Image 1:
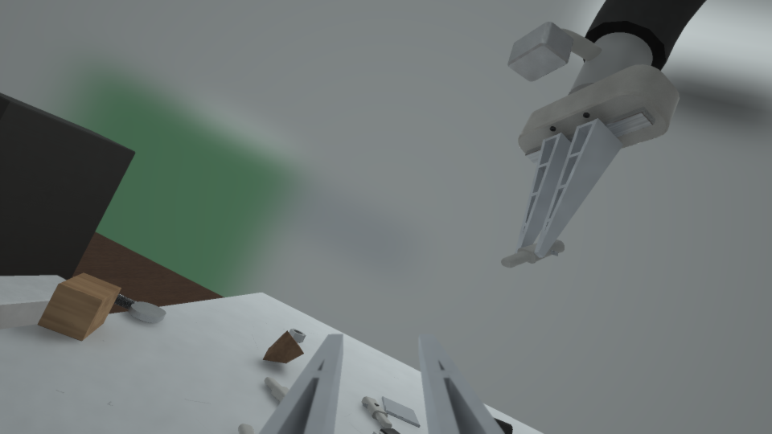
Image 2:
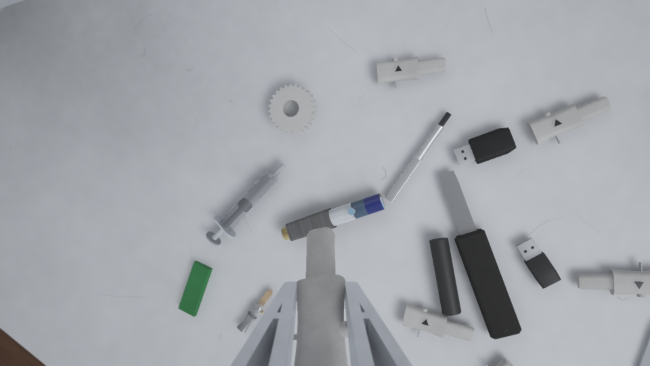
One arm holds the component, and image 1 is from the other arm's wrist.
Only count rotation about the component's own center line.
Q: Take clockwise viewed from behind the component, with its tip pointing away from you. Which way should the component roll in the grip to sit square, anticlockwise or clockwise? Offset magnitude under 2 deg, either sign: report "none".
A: clockwise

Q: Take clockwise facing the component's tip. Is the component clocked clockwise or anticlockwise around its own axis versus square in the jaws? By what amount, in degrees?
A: clockwise, 21 deg

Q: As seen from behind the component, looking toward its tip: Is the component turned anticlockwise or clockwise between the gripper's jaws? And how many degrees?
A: anticlockwise, 21 deg

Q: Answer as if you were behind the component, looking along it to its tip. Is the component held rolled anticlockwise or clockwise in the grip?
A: anticlockwise
